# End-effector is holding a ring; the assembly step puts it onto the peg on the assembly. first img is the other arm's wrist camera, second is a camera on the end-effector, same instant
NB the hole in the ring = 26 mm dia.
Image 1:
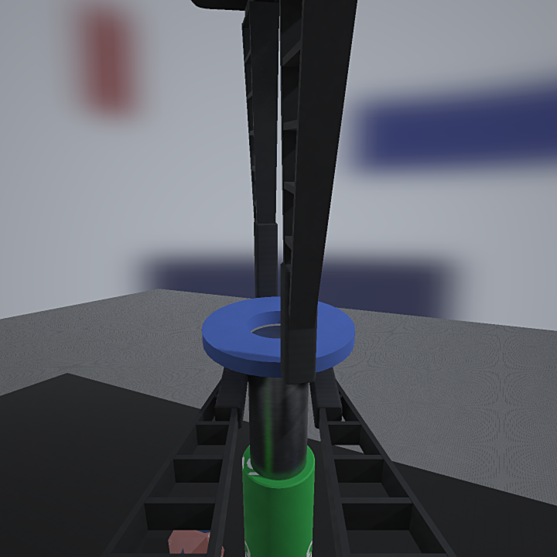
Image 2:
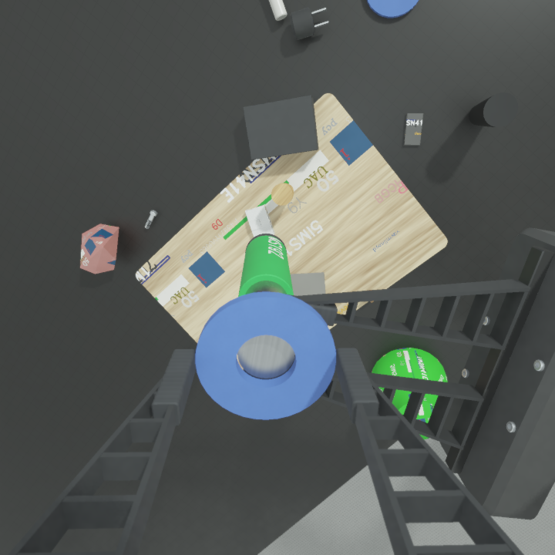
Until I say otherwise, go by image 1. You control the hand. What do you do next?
It's lined up and straight, so slide it straight on.
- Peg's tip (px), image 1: [278, 338]
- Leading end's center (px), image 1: [278, 337]
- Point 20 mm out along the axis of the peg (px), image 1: [278, 292]
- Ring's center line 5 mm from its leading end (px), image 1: [278, 326]
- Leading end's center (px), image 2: [266, 354]
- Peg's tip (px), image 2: [266, 353]
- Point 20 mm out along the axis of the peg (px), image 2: [266, 379]
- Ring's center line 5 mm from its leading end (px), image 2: [266, 360]
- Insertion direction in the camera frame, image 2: [-0.03, -0.34, 0.94]
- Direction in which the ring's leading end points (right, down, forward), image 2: [-0.03, -0.34, 0.94]
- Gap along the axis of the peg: 0.7 mm
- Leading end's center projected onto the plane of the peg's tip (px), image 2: [266, 353]
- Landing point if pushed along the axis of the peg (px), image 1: [278, 338]
